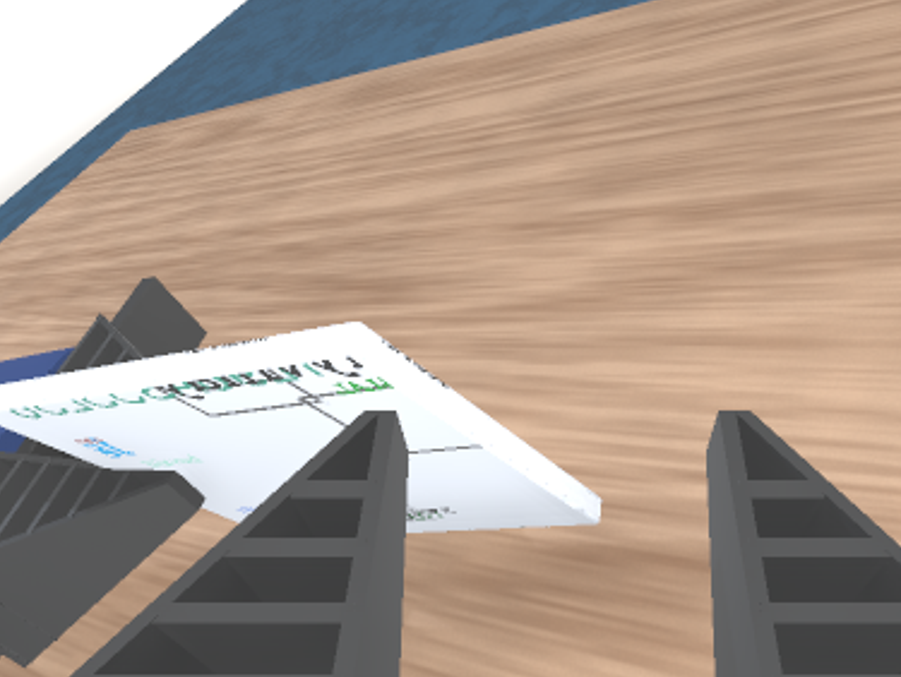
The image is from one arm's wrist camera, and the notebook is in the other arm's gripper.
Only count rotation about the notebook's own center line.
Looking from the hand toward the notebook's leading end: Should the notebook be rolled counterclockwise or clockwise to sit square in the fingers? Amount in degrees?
Counterclockwise, 17°

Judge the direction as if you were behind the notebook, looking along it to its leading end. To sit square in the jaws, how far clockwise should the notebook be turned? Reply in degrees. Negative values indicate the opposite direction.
-17

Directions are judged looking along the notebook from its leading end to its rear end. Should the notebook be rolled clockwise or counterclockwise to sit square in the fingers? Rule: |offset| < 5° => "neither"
Clockwise
